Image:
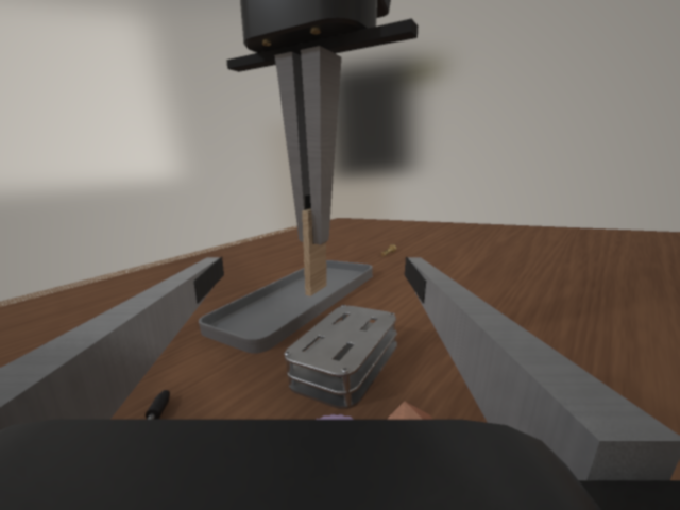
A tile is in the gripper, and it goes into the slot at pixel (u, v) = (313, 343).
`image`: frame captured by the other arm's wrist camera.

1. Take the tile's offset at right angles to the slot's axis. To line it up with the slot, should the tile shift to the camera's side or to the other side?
the camera's side
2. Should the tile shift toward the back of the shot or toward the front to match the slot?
Toward the front
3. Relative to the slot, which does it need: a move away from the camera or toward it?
toward
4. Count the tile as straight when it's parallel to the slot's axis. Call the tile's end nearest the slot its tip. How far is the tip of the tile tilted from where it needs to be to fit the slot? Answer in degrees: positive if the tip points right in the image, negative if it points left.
-4°
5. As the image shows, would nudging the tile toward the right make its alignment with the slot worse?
Yes
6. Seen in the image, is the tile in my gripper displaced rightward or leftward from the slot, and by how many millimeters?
Rightward, 6.8 mm
